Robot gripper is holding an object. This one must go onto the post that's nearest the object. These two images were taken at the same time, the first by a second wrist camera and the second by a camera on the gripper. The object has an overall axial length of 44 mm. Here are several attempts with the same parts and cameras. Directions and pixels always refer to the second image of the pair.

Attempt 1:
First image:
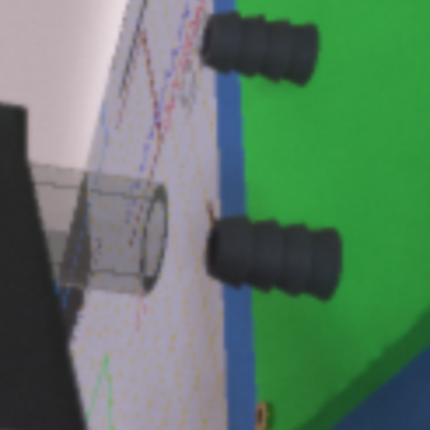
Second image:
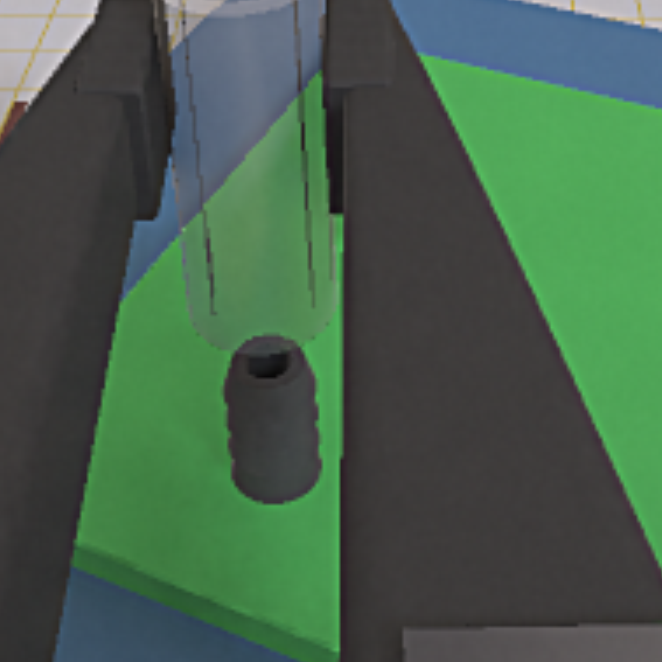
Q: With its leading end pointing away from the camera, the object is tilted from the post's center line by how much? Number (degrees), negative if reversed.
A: 0
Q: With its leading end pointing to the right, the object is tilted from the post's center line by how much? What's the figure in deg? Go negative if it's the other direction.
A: 0

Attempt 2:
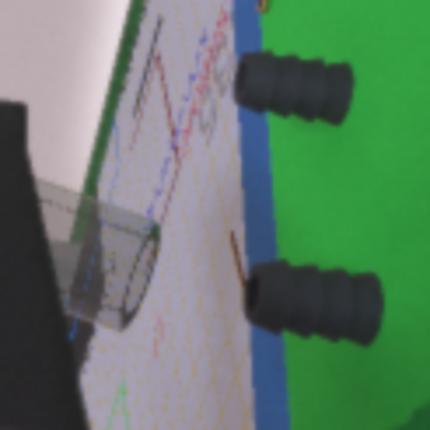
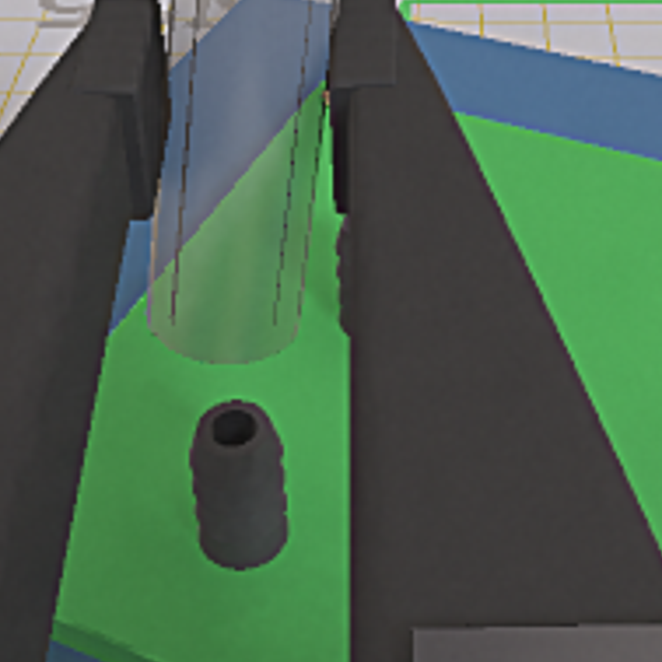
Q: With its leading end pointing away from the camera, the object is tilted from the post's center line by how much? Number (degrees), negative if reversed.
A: -7
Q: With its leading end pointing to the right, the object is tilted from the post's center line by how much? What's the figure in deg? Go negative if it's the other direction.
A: -9

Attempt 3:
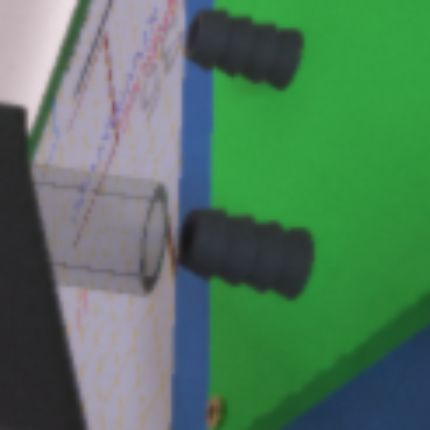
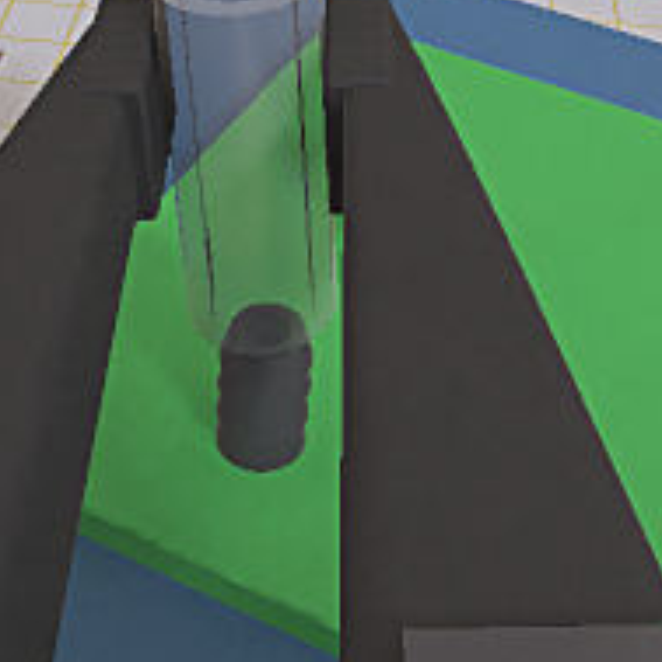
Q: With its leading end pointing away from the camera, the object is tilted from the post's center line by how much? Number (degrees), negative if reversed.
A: 0
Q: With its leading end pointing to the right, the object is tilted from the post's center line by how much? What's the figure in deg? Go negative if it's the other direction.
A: +6
